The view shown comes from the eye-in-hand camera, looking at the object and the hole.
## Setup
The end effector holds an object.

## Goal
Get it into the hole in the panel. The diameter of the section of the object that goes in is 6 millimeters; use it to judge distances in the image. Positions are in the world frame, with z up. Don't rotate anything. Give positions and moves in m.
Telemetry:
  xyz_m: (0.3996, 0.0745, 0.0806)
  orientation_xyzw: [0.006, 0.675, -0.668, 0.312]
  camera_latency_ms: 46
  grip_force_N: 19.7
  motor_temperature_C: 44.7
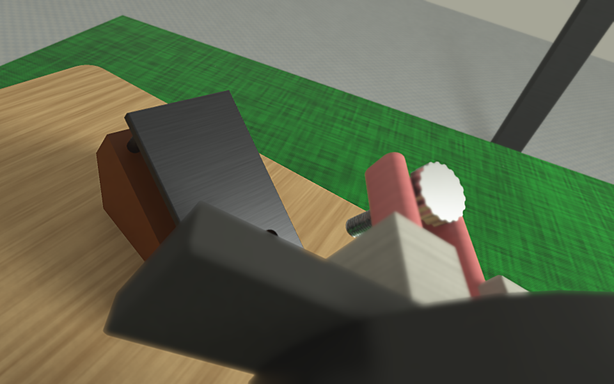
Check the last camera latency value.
46 ms
